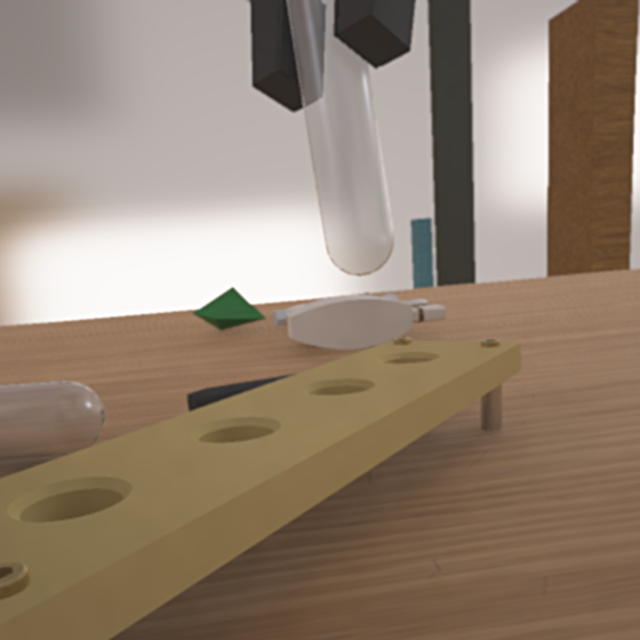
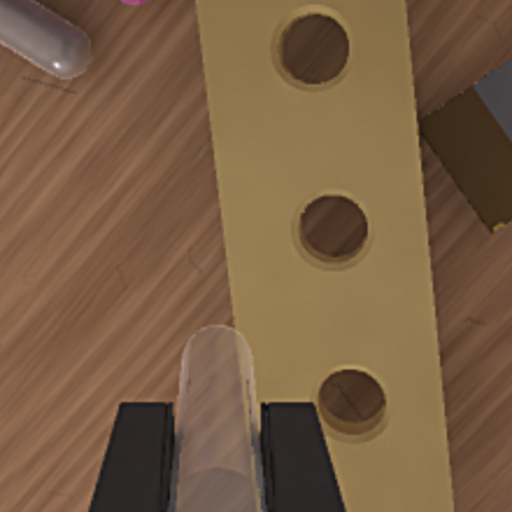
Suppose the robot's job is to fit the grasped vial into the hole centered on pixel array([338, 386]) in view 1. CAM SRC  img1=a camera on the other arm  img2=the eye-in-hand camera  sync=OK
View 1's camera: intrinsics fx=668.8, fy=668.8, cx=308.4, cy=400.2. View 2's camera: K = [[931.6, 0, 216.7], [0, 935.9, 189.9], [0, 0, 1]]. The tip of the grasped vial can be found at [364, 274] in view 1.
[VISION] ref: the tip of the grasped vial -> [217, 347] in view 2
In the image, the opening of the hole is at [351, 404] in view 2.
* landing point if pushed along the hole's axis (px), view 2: [240, 309]
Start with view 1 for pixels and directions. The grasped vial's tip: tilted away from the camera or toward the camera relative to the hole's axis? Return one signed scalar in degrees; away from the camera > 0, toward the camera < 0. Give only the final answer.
-10
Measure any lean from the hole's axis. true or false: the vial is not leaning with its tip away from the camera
true
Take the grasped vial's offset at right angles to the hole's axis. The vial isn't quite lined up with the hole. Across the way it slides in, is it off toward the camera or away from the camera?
toward
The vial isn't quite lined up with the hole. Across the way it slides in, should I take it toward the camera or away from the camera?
away
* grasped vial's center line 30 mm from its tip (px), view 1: [332, 67]
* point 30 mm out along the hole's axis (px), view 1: [327, 223]
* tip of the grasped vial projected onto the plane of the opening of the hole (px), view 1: [372, 417]
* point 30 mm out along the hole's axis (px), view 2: [341, 480]
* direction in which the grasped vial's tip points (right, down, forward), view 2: [0.00, -0.21, 0.98]
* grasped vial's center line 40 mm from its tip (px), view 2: [217, 488]
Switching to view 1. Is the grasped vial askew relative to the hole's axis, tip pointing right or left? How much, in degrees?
right, 5°
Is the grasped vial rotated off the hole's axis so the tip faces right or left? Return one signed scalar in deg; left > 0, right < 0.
-5
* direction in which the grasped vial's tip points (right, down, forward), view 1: [0.16, 0.99, 0.05]
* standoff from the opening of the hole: 22 mm
